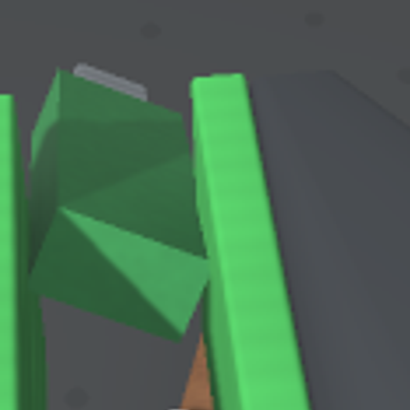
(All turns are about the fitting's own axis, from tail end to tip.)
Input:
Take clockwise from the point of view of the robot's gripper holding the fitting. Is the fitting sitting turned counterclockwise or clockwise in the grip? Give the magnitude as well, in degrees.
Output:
26.2 degrees clockwise
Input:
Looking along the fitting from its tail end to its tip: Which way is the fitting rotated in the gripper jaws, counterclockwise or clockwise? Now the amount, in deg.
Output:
26.2 degrees clockwise
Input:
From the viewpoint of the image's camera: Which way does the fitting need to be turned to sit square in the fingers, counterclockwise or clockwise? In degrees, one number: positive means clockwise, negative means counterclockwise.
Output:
-26.2
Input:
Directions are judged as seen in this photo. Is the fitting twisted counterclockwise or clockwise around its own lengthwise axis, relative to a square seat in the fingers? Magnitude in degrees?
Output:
26.2 degrees clockwise
